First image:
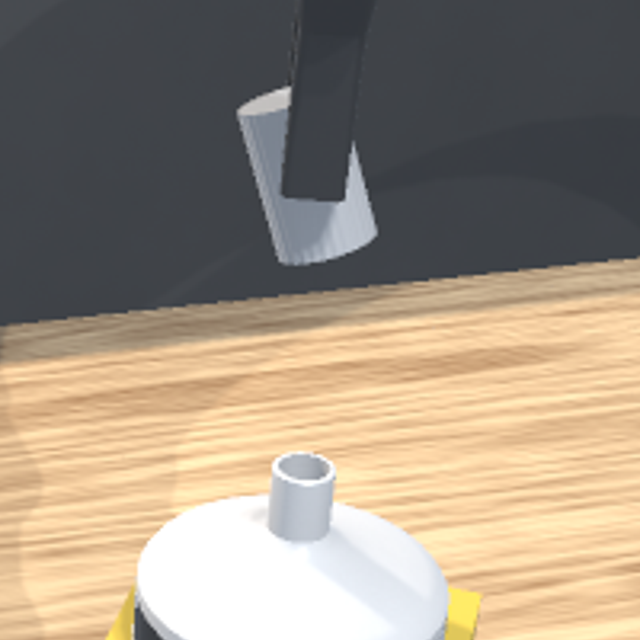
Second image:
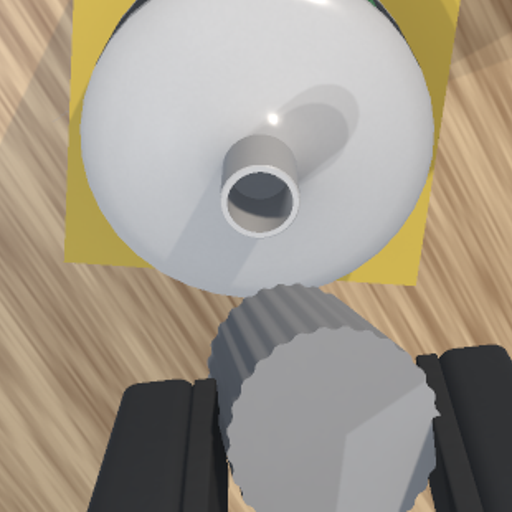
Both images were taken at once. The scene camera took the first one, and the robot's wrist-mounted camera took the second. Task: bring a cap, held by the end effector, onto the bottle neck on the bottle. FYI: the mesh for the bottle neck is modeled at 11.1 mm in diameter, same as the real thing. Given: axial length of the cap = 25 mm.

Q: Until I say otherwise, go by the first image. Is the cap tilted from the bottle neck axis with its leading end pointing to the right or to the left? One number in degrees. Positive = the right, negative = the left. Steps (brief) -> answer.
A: Leading end at (327, 245)
20 mm back along its center line: (295, 129)
If it were straight, that would be at (340, 130)
The difference has a component of 44.1 px to the left
At about 6.29 px/mm, that's 44.1 / 6.29 = 7.0 mm
Its rear end leans asin(7.0 / 20) = 20° that way, so its leading end points to the right
=> 20

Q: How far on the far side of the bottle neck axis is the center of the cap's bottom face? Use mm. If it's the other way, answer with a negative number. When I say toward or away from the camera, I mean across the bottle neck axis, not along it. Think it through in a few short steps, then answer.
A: The first image: leading end at (327, 245), bottle neck at (304, 467)
The second image: leading end at (290, 366), bottle neck at (260, 202)
Let g be the gap along the axis, d the offset away from the first image's camera, and s the offset to the right in the first image
s ≈ -0.2 mm
In the first image it looks 36.6 mm out along the axis: 0.86 g + 0.5 d = 36.6
In the second image it looks 2.8 mm across the axis (right is positive): 1.0 d + 0.04 s = 2.8
Solving: g = 40.9 mm, d = 2.8 mm
=> 2.8

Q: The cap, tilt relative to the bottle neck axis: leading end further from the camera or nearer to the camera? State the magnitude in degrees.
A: nearer, 7 degrees

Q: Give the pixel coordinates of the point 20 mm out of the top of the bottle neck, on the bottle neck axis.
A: (315, 365)

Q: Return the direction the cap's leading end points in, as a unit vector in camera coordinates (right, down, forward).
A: [0.31, 0.89, 0.33]

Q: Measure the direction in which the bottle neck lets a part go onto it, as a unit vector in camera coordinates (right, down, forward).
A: [-0.02, 0.85, 0.52]

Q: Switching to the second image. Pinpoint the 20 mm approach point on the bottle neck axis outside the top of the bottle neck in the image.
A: (260, 271)

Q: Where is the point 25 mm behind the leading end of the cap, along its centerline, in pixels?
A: (334, 434)

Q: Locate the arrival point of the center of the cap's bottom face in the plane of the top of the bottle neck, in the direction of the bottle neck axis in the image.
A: (280, 200)

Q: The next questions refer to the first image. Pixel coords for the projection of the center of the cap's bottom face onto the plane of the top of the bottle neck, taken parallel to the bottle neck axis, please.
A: (304, 459)
